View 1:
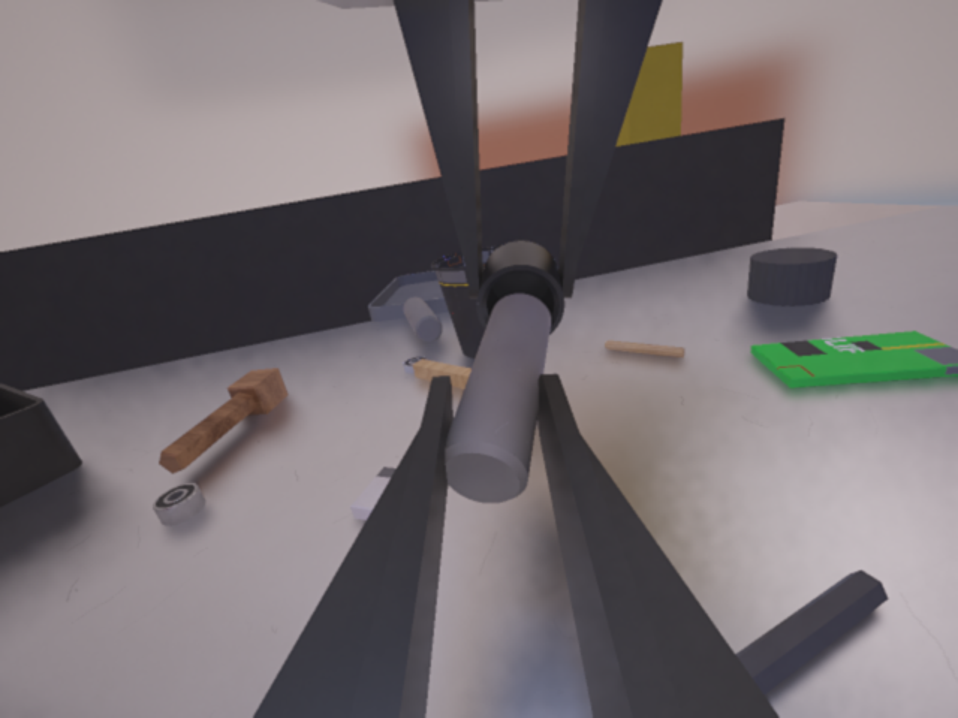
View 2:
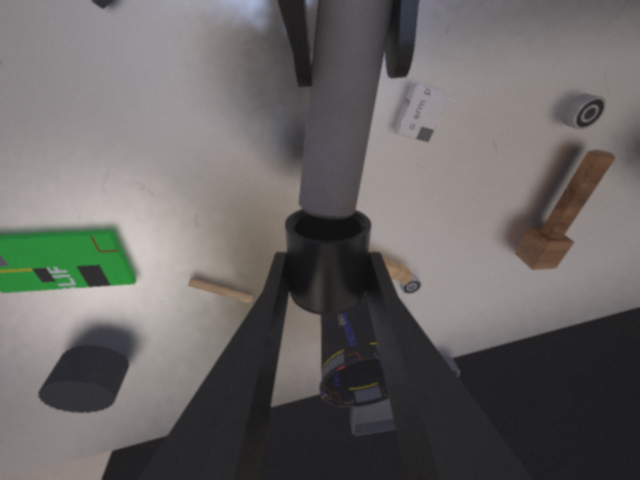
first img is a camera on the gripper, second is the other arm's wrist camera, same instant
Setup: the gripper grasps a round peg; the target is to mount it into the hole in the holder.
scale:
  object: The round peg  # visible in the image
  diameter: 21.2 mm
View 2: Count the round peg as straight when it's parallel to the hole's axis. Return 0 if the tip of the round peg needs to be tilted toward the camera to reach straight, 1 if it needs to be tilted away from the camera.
1
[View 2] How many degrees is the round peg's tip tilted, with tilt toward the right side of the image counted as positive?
-7°
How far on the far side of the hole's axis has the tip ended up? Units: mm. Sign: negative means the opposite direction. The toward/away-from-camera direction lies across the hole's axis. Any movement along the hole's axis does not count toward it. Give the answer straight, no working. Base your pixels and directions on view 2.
2.7
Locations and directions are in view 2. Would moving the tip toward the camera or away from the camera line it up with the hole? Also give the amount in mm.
2.7 mm toward
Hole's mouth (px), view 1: (520,307)
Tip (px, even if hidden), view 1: (521,318)
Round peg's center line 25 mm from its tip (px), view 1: (511,359)
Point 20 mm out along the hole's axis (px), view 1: (520,332)
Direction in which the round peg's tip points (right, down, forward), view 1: [0.21, -0.59, 0.78]
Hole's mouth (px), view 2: (327,221)
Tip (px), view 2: (326,210)
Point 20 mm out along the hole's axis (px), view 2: (328,168)
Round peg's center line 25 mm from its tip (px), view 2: (336,140)
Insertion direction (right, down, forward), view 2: [0.01, 0.86, 0.50]
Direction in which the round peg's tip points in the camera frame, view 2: [-0.12, 0.91, 0.40]
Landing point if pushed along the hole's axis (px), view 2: (326,218)
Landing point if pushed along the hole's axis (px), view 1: (521,314)
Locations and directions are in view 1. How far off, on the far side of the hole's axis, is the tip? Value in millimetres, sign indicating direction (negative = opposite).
2.7
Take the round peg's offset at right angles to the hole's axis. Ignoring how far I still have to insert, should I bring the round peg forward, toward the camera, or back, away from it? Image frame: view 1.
I should bring it forward.
